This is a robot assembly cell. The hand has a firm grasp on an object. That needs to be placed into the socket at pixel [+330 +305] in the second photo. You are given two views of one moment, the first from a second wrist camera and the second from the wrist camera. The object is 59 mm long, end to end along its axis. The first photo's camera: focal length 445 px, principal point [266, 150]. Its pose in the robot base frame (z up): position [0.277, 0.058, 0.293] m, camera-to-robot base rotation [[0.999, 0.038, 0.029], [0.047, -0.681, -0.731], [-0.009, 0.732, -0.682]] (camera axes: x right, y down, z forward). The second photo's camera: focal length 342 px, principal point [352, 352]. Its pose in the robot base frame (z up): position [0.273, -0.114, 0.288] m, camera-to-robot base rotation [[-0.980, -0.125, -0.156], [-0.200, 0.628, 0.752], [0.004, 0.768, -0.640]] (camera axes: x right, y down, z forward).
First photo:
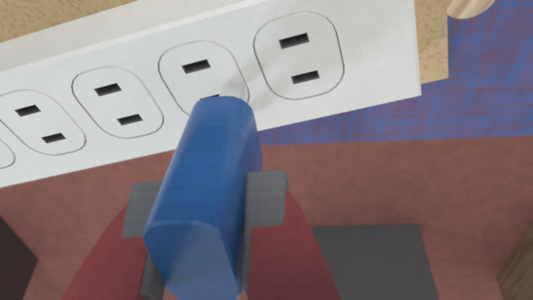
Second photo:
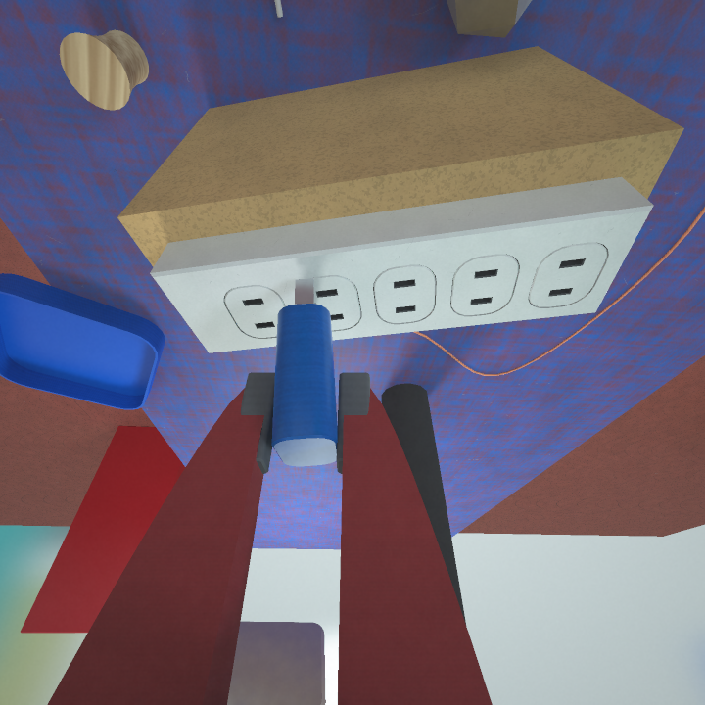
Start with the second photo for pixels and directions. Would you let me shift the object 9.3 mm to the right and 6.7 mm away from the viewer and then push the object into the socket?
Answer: Not yet. Tilt the object's back end 5° to the left and 7° toward the viewer, pivoting on its tip. Roll it 9° anticlockwise, as seen from its back end. Then make that move, and push it straight in.
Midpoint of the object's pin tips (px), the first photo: [238, 103]
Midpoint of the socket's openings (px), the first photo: [205, 83]
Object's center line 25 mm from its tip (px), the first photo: [223, 157]
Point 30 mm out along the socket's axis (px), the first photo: [192, 160]
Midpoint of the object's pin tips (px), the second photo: [306, 292]
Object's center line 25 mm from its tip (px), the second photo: [307, 349]
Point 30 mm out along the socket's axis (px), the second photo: [327, 368]
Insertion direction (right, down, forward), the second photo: [0.00, -0.77, 0.64]
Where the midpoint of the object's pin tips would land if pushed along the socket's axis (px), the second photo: [306, 289]
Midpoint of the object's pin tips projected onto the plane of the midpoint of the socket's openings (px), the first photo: [238, 100]
